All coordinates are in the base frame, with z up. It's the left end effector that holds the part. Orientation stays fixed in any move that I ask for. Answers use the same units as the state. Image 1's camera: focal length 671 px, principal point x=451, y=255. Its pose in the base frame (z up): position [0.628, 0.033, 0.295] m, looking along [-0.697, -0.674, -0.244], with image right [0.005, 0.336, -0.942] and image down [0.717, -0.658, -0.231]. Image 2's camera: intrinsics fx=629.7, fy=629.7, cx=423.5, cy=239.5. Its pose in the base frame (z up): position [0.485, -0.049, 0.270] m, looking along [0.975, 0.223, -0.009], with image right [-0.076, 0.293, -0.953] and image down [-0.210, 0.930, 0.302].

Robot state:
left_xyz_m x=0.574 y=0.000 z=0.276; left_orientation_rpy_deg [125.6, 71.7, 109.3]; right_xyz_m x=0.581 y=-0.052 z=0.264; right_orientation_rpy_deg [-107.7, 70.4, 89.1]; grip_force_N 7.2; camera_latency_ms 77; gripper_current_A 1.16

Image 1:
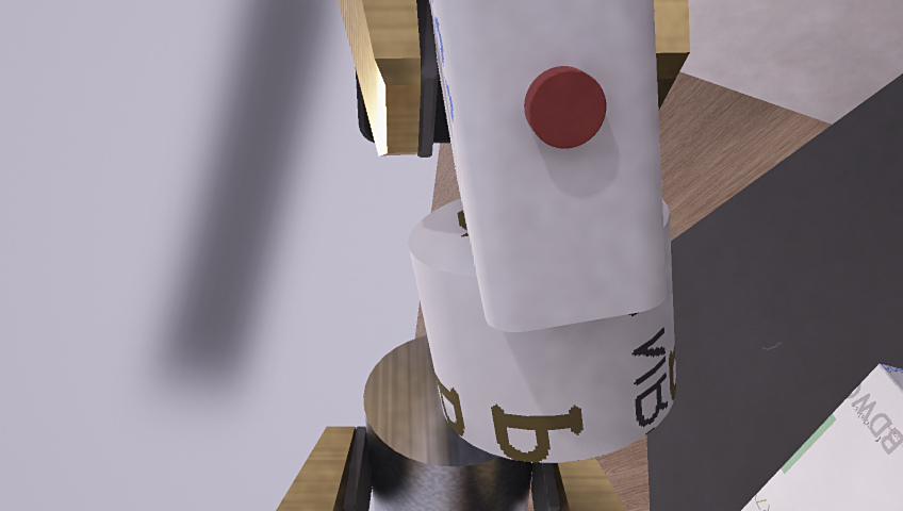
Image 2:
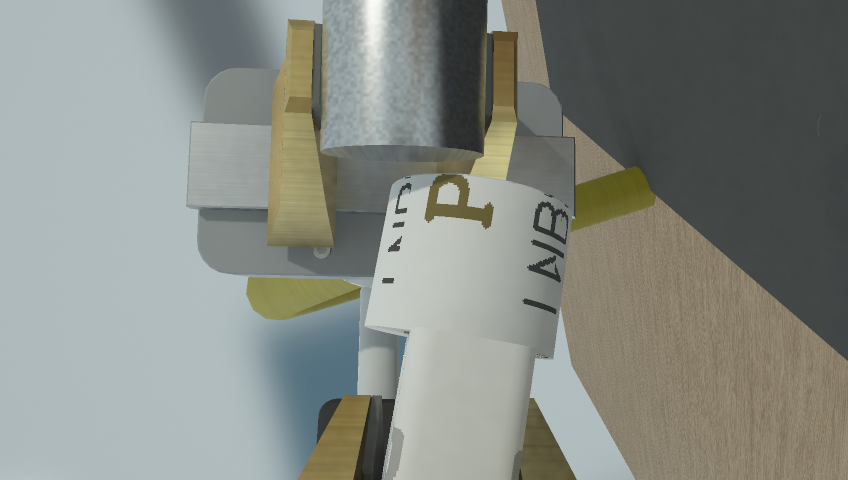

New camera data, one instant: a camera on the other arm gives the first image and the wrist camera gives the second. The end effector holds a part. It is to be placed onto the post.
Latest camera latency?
77 ms
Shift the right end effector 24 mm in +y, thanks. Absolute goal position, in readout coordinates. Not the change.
x=0.581 y=-0.028 z=0.264
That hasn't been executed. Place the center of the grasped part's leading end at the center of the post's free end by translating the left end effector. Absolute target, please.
x=0.570 y=-0.011 z=0.285
